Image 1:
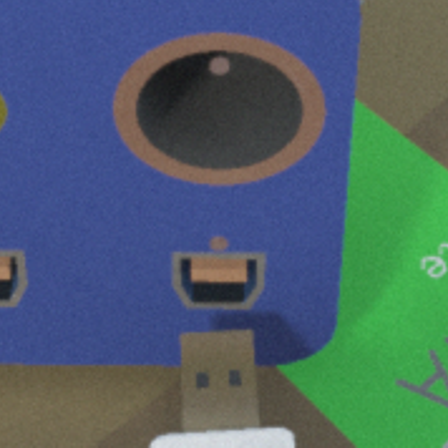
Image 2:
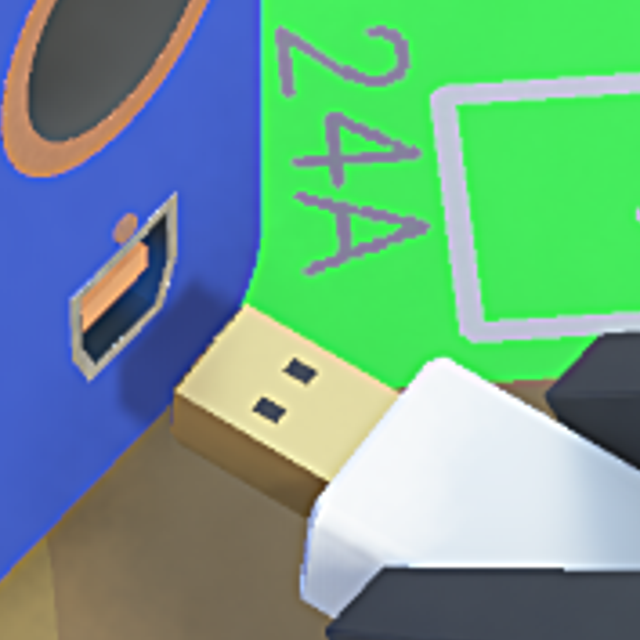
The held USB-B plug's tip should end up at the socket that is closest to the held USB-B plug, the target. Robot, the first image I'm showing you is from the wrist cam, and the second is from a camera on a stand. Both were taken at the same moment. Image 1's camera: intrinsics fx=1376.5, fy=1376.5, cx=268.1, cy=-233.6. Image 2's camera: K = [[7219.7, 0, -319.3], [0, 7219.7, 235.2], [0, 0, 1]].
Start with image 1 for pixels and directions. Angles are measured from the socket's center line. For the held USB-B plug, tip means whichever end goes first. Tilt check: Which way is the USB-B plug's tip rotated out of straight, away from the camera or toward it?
The tip is rotated 5° toward the camera.
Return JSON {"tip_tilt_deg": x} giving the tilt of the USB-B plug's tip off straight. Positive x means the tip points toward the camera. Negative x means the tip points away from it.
{"tip_tilt_deg": 5}
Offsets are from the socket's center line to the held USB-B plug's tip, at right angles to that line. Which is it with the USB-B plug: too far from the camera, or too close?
Too far from the camera, 3.5 mm.
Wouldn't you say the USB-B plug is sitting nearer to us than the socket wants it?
No
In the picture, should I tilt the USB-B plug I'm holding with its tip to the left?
No
